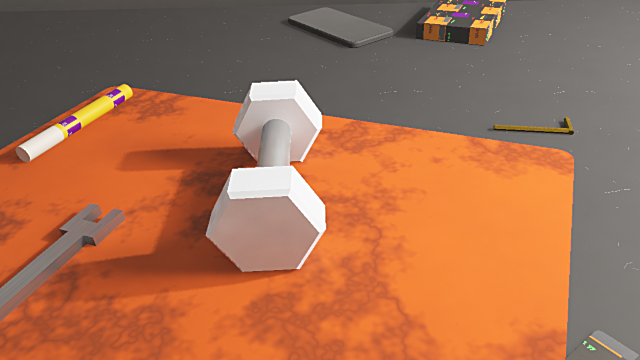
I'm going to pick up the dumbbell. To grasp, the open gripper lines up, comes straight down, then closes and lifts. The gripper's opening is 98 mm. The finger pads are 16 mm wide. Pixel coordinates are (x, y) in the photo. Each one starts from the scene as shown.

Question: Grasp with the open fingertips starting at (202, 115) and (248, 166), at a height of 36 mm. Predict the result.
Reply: A finger hits the dumbbell on the way in.

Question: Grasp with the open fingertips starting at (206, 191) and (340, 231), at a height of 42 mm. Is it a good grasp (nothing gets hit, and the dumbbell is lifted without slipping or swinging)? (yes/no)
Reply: no

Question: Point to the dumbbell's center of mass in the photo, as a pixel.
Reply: (273, 164)
